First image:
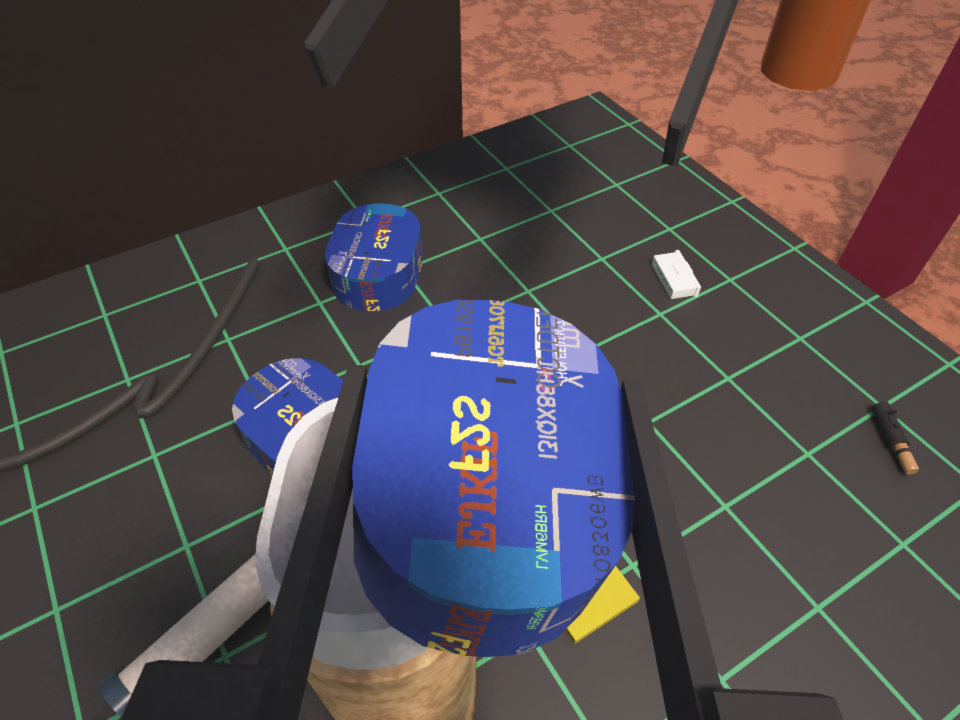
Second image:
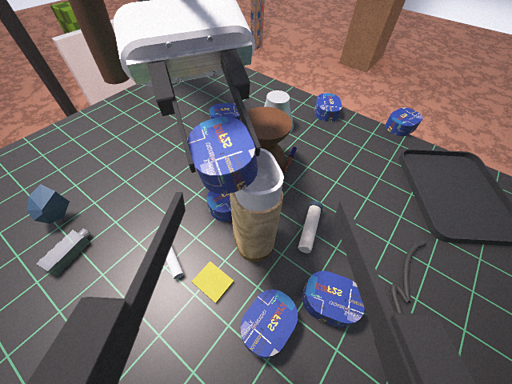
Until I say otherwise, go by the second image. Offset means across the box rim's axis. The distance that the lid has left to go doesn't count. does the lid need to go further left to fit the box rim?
no

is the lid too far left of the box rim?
yes

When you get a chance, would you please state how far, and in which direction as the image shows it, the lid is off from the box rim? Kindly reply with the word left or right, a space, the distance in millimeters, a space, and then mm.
left 24.6 mm

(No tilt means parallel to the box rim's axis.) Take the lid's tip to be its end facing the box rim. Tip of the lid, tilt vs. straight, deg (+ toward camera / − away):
-2°

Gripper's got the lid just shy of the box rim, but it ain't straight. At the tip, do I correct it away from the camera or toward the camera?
Toward

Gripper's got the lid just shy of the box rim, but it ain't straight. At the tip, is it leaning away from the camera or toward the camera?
Away

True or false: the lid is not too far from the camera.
True

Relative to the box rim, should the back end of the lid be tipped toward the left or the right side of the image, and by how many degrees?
Toward the right side, 7 degrees

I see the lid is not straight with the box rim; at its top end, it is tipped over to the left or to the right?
It is tipped to the left.

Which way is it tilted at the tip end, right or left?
right
